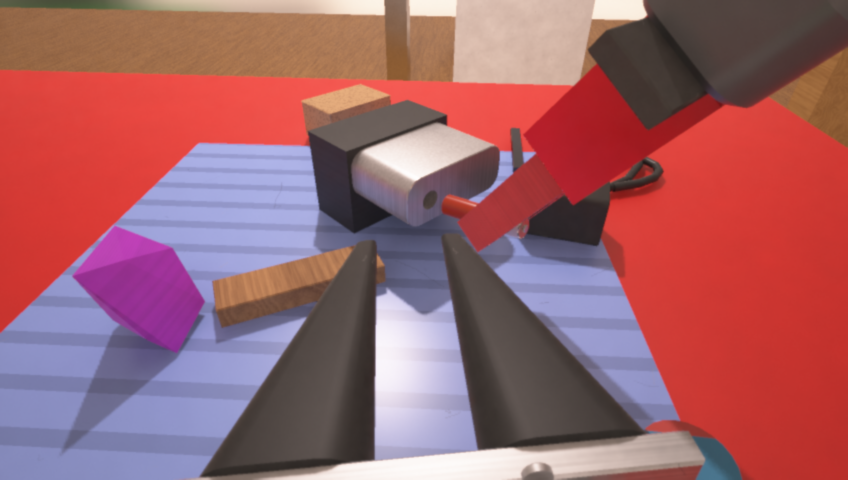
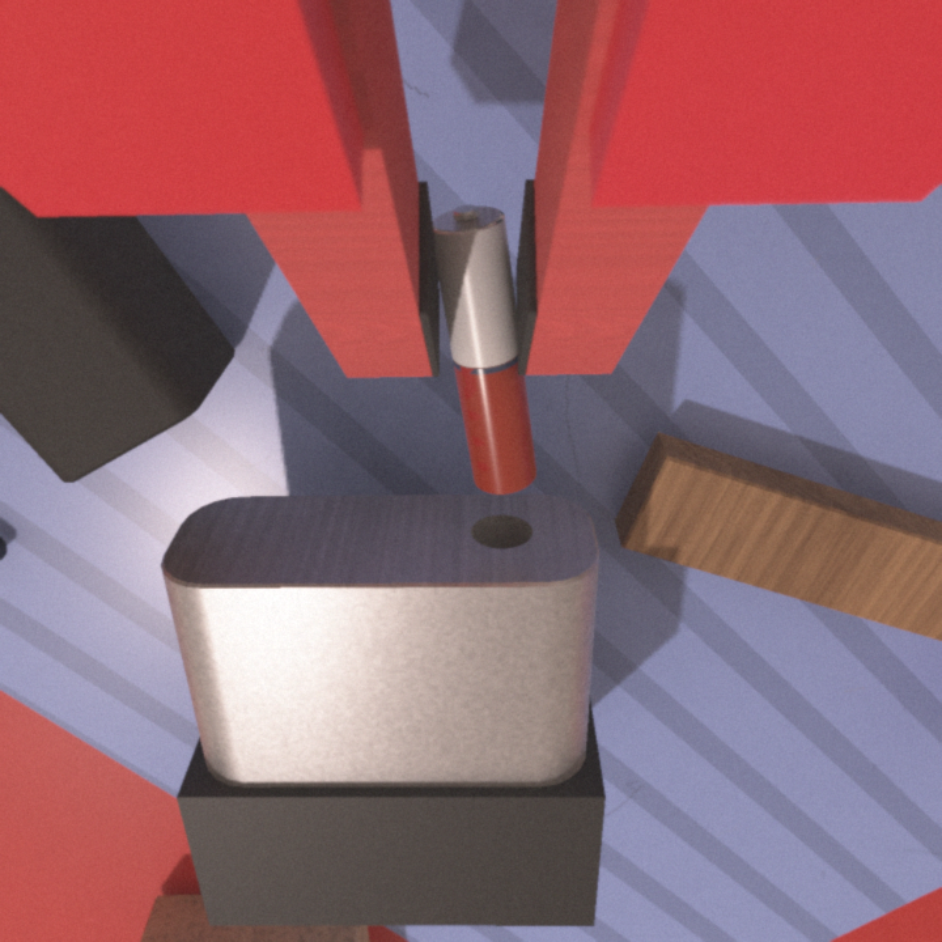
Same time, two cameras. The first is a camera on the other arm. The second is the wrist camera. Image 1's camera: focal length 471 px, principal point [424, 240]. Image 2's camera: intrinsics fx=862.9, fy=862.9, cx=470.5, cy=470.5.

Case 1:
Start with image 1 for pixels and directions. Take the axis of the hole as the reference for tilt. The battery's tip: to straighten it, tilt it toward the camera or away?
Away, by 2°.
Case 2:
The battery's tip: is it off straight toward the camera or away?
Toward, by 2°.
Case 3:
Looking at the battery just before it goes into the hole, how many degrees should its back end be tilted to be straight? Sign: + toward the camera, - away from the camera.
+2°
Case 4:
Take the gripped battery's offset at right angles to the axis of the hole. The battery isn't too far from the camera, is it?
No, it isn't.
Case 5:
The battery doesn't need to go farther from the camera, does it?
Yes, it does.
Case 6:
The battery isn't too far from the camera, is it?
No, it isn't.
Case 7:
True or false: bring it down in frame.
True
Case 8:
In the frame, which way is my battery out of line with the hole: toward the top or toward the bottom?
top
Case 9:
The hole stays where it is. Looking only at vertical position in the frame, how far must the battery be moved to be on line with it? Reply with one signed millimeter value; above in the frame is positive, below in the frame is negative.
-2 mm
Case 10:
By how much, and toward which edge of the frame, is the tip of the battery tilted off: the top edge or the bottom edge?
9° toward the bottom edge
